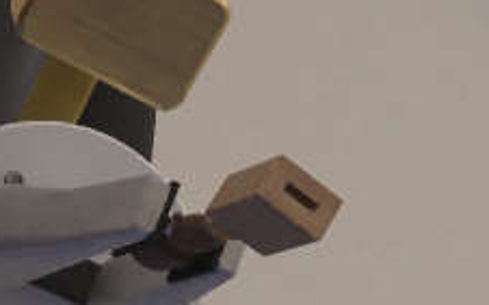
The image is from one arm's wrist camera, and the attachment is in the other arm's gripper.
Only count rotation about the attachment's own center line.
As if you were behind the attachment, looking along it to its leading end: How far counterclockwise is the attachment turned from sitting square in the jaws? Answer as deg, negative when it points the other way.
11
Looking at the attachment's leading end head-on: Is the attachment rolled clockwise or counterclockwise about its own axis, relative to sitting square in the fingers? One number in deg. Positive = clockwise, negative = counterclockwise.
11
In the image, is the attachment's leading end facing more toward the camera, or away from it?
Toward
